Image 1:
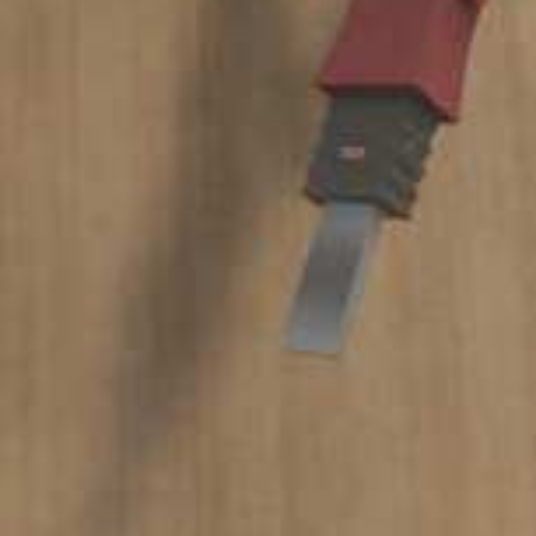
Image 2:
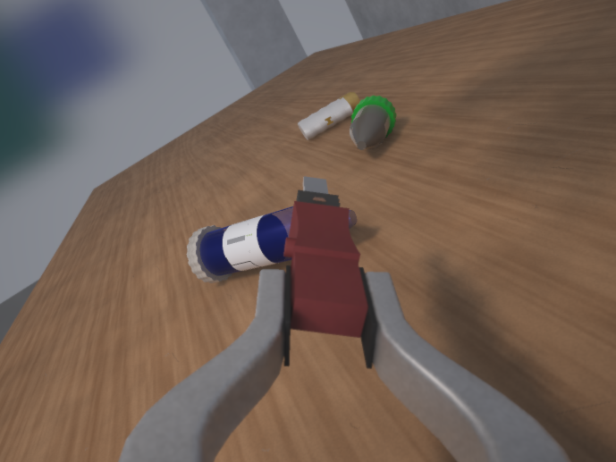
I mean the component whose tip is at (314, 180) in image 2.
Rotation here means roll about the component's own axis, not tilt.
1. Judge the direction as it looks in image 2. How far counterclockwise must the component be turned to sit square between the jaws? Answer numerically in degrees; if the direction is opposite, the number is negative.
7
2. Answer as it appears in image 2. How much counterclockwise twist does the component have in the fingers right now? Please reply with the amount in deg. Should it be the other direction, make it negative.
-7
